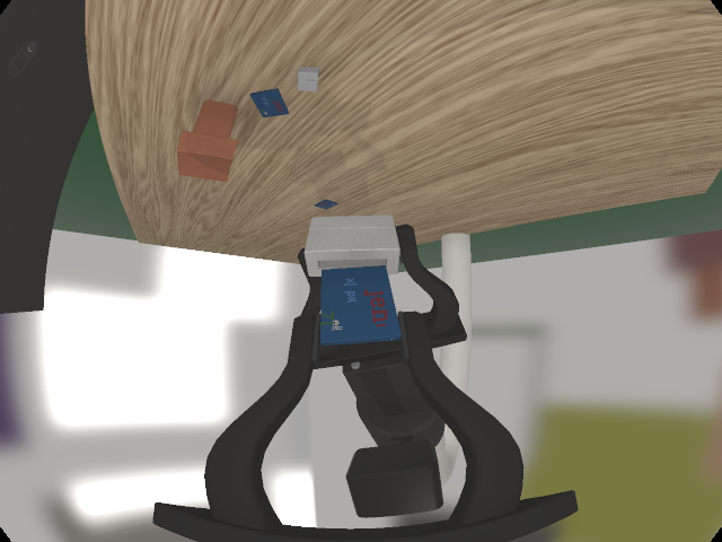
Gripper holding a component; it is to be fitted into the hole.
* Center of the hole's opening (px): (352, 263)
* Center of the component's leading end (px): (353, 269)
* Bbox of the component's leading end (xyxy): [321, 264, 385, 273]
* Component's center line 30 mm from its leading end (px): (360, 335)
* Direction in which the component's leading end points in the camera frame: [-0.09, -0.67, 0.74]
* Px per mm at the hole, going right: 2.7
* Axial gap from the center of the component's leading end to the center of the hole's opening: 1 mm
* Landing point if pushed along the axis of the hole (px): (353, 267)
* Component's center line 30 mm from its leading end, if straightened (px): (354, 336)

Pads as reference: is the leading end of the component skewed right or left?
Left

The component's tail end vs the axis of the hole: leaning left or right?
Right

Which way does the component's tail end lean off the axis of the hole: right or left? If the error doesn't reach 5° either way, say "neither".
neither

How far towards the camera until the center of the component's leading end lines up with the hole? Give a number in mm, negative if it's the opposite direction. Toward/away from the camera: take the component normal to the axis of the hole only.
2

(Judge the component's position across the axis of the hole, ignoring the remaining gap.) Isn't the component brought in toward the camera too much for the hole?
No

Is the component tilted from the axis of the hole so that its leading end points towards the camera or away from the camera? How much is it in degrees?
0°
